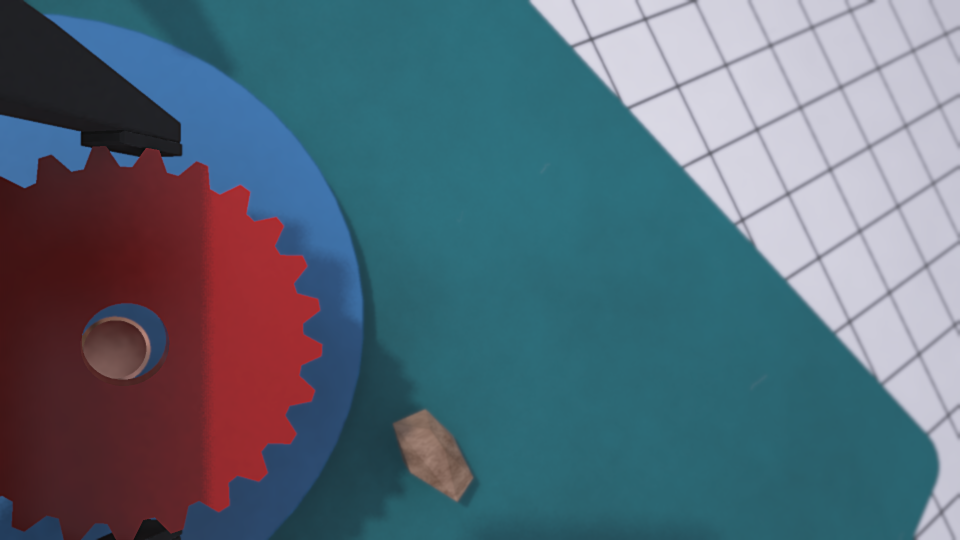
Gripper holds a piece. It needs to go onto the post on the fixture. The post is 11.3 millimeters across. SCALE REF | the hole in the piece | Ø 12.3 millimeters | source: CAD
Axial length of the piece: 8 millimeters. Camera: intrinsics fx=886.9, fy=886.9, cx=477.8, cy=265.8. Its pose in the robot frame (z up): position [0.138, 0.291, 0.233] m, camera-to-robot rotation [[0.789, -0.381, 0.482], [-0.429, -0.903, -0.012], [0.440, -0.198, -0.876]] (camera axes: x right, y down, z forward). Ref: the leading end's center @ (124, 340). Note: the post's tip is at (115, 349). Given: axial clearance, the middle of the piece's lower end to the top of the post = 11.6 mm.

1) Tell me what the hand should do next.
Swing the piece's top 3° to the right and 12° toward the top of the picture, pivoting on its leading end. Then slide it straight on.
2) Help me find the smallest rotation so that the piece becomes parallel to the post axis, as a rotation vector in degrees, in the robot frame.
[-9, 8, 0]
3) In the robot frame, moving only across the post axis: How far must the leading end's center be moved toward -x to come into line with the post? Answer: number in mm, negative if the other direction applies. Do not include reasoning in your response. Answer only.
0.4
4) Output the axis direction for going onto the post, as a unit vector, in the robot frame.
[0.00, 0.00, -1.00]
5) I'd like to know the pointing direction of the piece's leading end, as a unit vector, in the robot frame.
[0.14, 0.16, -0.98]
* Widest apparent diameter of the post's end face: 63 px
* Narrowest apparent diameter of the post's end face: 58 px
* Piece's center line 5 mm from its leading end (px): (125, 342)
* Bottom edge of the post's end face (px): (112, 378)
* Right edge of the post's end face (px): (146, 350)
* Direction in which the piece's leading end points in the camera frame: [-0.39, 0.00, 0.92]
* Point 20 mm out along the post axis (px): (126, 333)
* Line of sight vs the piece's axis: 5°
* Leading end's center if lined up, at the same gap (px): (121, 340)
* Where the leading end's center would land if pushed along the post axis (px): (118, 348)
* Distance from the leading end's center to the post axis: 0.5 mm
